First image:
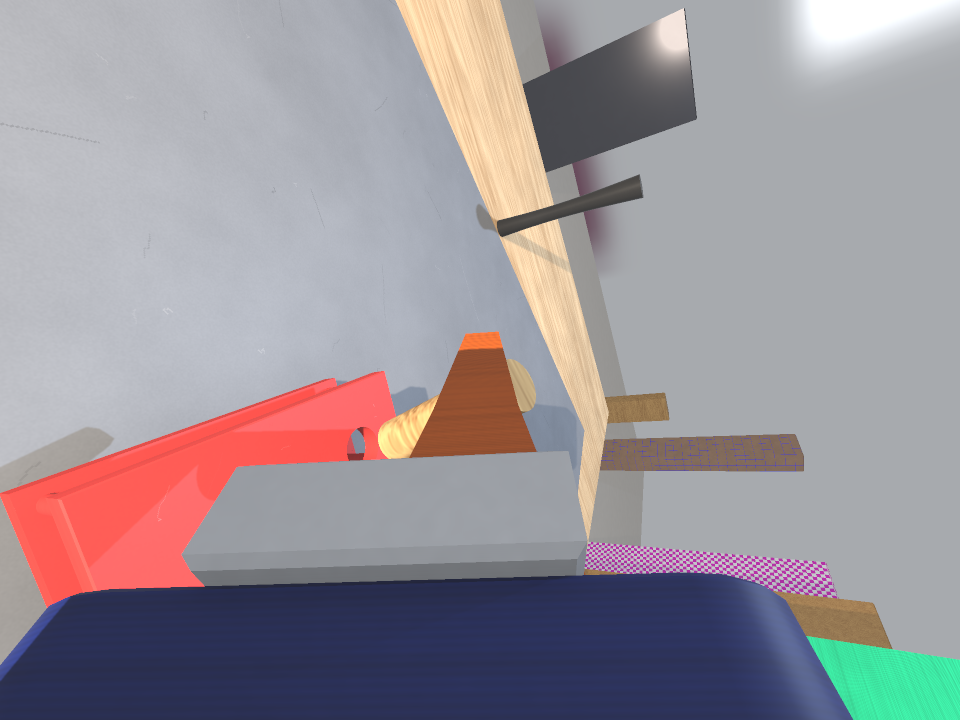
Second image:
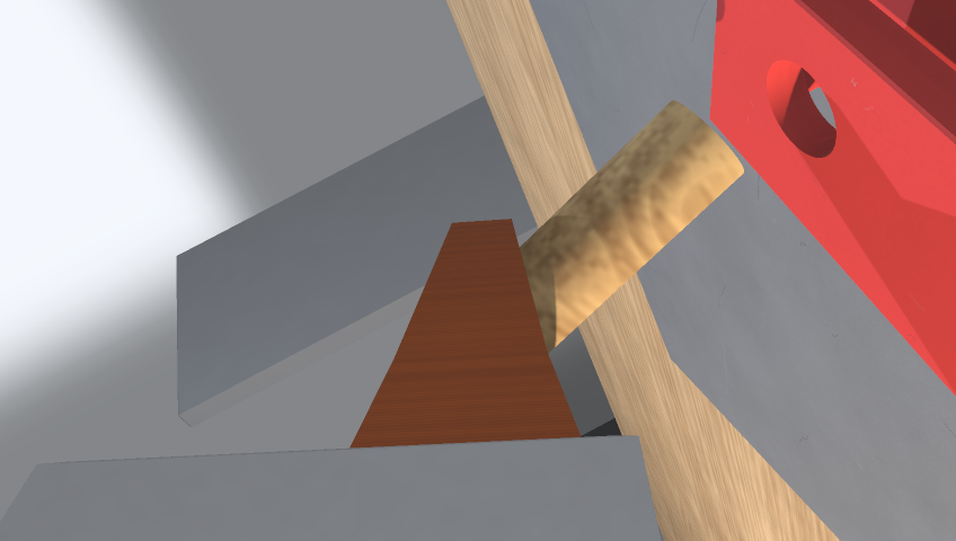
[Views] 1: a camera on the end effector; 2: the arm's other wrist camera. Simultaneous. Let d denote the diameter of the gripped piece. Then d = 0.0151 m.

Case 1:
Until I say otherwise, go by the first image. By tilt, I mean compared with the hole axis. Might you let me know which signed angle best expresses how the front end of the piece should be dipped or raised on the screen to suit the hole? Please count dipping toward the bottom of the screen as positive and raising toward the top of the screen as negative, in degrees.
-13°
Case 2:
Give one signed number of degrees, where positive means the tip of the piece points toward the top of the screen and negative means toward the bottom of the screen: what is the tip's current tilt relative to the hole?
-13
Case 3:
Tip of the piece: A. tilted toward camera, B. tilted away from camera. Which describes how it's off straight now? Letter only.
B
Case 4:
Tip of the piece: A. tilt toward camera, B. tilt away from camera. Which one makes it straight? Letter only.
A
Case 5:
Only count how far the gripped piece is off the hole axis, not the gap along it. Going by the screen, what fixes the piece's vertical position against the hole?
Bring it lower
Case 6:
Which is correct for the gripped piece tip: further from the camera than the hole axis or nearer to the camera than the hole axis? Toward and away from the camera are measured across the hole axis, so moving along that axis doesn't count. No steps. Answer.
further
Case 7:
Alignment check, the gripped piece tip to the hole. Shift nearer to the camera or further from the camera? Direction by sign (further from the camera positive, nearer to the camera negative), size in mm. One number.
-3.2
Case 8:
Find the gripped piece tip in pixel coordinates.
[396, 440]
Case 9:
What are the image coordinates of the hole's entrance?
[363, 448]
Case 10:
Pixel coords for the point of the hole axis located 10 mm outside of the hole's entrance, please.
[384, 447]
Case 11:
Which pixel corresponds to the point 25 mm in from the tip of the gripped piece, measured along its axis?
[441, 419]
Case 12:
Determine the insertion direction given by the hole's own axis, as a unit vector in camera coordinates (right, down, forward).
[-0.88, 0.12, 0.47]
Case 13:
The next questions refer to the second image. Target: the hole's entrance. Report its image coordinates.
[799, 109]
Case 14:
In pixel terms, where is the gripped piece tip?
[706, 137]
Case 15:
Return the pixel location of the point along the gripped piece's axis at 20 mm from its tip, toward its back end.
[607, 230]
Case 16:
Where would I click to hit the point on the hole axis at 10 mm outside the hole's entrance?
[739, 141]
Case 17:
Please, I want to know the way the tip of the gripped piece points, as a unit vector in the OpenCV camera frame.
[0.71, -0.69, -0.17]
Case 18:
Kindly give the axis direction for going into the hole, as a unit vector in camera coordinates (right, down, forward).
[0.88, -0.47, 0.02]
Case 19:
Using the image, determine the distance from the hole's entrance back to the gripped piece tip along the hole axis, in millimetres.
12.7
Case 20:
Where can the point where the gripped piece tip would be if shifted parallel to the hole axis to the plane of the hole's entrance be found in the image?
[781, 97]
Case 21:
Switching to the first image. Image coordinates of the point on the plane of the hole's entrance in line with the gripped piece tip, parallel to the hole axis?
[369, 441]
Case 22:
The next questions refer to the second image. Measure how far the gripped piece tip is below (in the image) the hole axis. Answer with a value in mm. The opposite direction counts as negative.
-2.8
